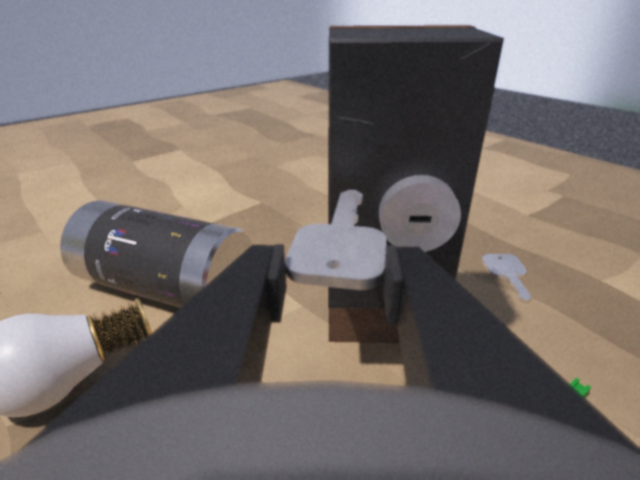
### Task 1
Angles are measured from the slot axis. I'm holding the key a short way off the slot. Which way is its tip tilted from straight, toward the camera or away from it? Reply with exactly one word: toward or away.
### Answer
away
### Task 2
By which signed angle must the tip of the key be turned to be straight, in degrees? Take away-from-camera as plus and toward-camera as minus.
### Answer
-2.2°
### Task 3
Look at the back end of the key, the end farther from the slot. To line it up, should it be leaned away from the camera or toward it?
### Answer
Away
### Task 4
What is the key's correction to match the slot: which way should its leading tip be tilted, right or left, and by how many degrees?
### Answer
Left, 7.3 degrees
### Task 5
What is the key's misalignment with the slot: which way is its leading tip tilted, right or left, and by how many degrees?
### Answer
Right, 7.3 degrees
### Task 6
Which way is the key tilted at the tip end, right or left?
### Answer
Right
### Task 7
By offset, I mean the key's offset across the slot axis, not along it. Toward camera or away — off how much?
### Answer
17 mm toward the camera.
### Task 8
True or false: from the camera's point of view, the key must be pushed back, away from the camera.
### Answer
True
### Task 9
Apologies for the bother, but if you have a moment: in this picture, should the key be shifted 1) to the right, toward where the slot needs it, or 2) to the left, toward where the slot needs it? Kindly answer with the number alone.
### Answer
1
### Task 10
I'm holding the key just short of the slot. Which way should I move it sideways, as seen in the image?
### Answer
Right.
